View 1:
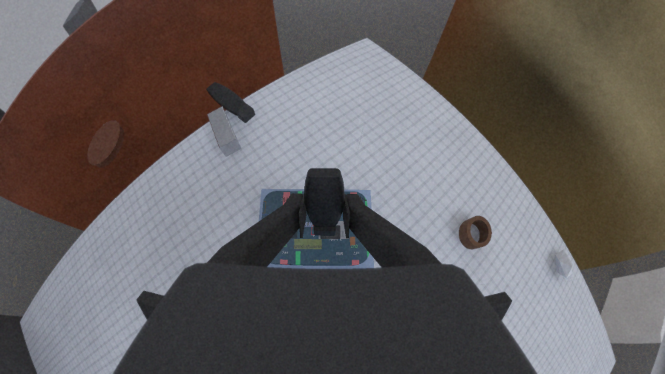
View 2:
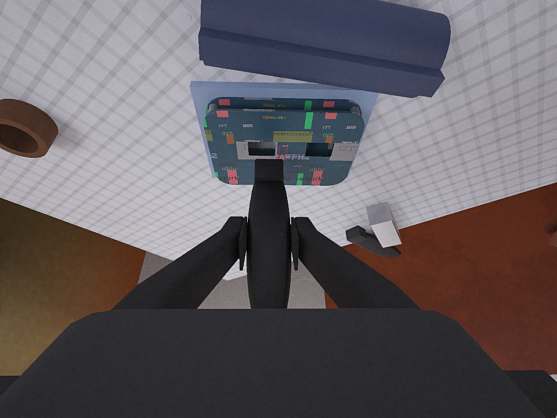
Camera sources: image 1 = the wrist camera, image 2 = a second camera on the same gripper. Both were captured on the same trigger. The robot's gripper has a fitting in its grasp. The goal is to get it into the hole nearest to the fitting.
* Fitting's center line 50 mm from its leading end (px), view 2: (269, 245)
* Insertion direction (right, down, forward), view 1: [-0.03, 0.35, 0.93]
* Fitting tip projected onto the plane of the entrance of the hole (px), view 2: (269, 149)
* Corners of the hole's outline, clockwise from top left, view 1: (320, 225), (340, 225), (340, 239), (320, 238)
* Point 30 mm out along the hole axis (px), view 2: (260, 188)
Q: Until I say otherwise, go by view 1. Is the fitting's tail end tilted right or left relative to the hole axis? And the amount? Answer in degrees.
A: 0°
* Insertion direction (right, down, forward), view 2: [-0.01, -0.84, 0.55]
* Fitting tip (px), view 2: (268, 164)
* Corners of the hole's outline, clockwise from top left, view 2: (247, 141), (275, 142), (275, 155), (248, 155)
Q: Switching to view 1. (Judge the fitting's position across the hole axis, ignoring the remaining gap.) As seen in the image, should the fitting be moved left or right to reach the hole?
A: Right
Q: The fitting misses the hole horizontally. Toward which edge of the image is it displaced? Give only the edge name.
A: left
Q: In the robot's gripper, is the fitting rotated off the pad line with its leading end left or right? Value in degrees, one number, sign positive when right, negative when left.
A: 0
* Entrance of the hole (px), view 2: (261, 149)
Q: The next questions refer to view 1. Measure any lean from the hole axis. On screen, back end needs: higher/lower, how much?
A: Lower, 7°
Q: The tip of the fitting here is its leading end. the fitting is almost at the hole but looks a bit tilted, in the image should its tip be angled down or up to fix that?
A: its tip should be angled up.
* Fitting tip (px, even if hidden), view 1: (324, 229)
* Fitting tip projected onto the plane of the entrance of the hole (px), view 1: (324, 231)
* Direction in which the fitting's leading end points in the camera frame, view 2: [-0.01, -0.90, 0.43]
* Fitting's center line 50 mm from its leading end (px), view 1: (324, 202)
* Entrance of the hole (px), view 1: (330, 232)
